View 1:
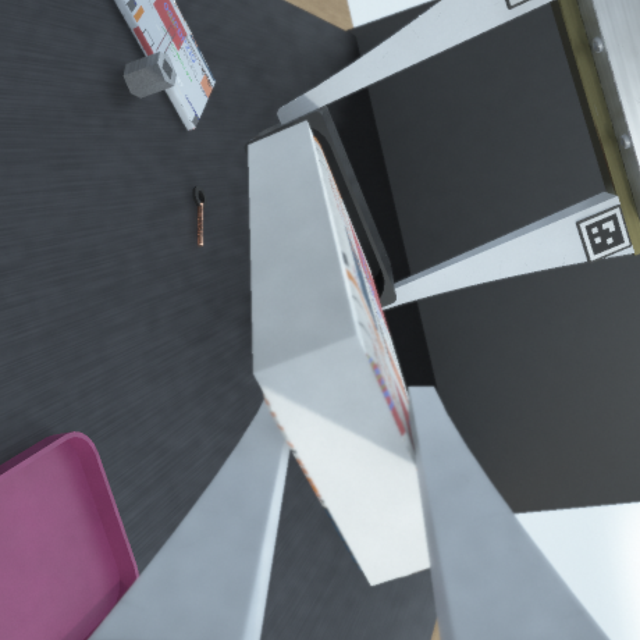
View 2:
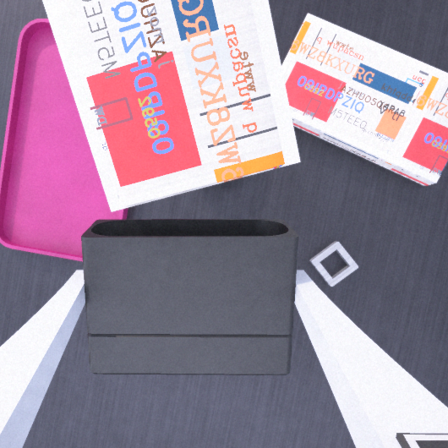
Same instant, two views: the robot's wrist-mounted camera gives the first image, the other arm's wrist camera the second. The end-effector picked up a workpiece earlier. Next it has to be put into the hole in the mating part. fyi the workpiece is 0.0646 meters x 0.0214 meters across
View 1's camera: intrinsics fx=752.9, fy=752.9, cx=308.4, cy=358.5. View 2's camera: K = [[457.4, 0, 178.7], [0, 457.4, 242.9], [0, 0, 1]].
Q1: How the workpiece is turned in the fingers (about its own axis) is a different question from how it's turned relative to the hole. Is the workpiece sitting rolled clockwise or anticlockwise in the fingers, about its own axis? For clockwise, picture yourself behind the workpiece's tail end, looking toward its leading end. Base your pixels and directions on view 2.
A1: Anticlockwise

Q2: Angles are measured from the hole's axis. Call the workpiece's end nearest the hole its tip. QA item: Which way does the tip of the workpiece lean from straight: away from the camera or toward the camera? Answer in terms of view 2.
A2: The tip leans 1.8° away from the camera.

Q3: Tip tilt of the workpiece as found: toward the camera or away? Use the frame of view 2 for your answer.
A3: As found, the tip is tilted 1.8° away from the camera.

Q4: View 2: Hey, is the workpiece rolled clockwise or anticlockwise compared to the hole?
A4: Clockwise

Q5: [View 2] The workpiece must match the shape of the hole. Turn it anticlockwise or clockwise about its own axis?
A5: Anticlockwise

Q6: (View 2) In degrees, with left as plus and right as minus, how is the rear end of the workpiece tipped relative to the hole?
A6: +15.0°

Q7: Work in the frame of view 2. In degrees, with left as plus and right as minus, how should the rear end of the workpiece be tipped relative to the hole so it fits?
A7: -15.0°

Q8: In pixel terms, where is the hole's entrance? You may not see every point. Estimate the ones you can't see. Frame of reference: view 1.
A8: (322, 225)

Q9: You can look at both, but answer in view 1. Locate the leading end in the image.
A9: (316, 222)

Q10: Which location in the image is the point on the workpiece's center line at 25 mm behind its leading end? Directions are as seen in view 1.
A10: (322, 257)

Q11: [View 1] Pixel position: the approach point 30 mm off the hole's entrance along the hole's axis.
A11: (318, 244)

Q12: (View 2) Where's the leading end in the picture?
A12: (201, 182)

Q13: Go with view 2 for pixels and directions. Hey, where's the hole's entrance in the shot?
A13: (189, 227)

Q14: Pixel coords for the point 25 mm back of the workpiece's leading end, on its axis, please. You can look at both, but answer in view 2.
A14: (182, 110)

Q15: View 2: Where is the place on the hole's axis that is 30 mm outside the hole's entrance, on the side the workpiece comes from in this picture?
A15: (189, 141)

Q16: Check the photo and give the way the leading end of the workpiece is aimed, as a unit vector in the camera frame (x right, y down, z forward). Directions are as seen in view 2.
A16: [0.27, 0.93, 0.27]

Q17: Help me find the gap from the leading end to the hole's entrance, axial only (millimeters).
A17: 15.8

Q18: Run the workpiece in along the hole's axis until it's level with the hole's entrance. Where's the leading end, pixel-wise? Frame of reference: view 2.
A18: (201, 227)

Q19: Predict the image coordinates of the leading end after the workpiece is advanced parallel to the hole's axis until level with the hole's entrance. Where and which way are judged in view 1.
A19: (318, 213)
